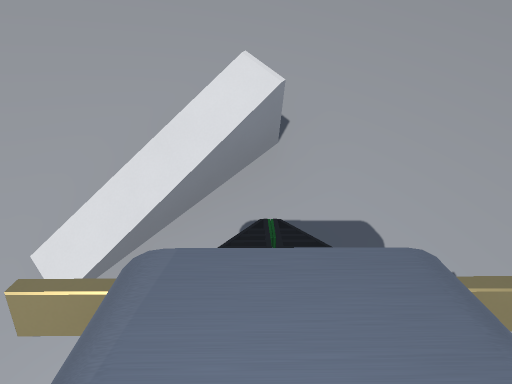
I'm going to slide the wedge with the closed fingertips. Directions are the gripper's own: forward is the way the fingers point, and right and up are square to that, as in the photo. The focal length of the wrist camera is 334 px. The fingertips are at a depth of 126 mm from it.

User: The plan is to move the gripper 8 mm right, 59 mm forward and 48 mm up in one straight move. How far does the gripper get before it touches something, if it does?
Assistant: About 46 mm

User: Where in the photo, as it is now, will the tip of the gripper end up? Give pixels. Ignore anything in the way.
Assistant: (281, 82)

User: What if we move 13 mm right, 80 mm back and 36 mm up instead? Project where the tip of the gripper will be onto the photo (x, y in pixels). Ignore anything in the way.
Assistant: (433, 245)
